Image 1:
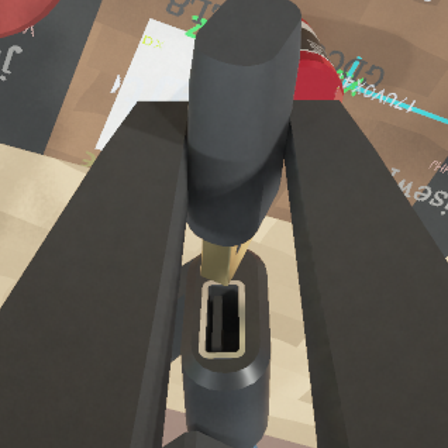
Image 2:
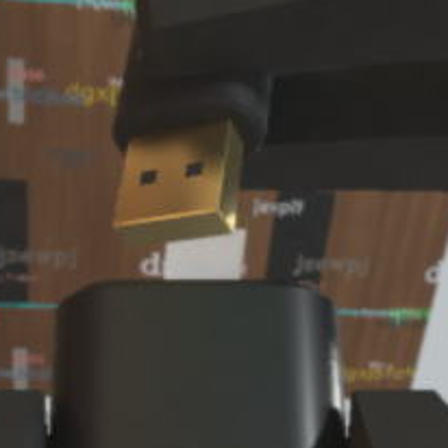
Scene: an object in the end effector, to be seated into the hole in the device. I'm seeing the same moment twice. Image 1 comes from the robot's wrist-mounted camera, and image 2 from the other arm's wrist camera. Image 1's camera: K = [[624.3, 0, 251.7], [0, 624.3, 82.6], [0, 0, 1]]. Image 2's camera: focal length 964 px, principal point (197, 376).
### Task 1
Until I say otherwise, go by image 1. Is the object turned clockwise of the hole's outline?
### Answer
Yes.
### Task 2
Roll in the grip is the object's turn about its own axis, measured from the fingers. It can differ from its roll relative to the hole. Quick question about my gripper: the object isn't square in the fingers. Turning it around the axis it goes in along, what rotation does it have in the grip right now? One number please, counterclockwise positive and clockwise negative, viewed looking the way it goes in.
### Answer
-24°
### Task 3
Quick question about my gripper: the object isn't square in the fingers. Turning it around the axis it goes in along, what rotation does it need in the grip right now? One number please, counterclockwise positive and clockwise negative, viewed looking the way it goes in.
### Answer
24°
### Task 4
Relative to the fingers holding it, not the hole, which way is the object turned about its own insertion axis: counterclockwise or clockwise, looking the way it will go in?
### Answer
Clockwise
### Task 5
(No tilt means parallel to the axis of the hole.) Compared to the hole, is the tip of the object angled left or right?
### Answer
Left.
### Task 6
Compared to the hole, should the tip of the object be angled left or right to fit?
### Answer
Right.
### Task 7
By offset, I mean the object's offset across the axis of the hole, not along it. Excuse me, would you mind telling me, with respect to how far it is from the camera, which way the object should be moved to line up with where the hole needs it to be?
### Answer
Nearer the camera
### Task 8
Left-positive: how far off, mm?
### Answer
-1.3 mm
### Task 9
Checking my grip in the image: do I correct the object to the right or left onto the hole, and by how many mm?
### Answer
Left, 1.3 mm
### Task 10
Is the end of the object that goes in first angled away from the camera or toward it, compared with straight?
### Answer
away
